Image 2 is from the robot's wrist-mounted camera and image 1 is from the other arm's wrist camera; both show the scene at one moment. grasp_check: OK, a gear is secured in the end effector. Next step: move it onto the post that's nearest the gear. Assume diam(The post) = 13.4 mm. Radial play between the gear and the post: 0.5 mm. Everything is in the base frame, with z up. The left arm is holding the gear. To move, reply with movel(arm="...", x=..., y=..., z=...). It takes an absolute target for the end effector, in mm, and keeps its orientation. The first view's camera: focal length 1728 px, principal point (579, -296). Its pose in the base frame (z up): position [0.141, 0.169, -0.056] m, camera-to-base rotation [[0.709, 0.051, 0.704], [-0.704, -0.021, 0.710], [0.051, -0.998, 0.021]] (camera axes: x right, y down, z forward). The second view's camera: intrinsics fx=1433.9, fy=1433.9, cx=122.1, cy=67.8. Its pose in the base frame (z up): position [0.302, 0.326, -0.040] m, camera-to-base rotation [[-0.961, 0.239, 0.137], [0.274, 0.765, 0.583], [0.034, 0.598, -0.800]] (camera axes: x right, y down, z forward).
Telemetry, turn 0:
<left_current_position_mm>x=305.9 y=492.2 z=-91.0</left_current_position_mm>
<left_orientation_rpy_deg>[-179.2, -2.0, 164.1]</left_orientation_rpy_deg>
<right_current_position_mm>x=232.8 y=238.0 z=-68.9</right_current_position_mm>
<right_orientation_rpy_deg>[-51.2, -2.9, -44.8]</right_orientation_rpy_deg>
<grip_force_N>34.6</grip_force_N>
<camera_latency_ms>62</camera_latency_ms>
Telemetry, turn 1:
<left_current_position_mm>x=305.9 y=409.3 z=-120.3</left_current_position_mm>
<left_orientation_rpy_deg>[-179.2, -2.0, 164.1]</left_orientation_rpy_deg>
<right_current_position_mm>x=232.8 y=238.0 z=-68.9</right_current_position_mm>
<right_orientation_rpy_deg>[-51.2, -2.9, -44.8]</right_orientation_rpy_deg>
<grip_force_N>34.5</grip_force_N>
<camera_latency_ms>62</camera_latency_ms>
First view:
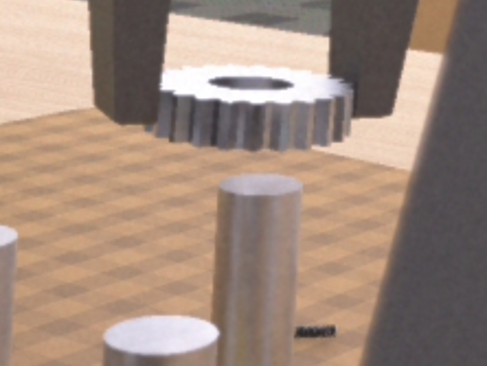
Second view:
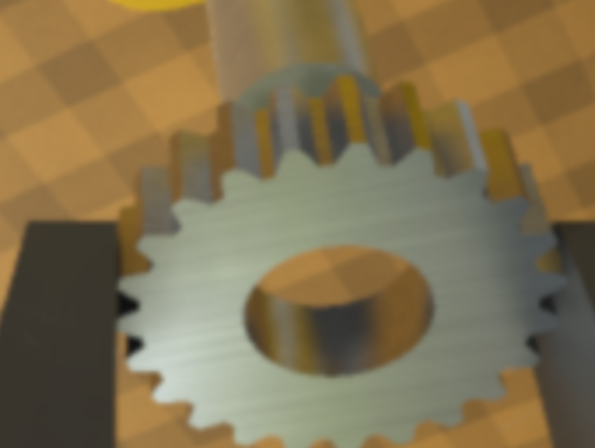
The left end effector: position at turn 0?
x=305.9 y=492.2 z=-91.0

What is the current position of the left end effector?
x=305.9 y=409.3 z=-120.3
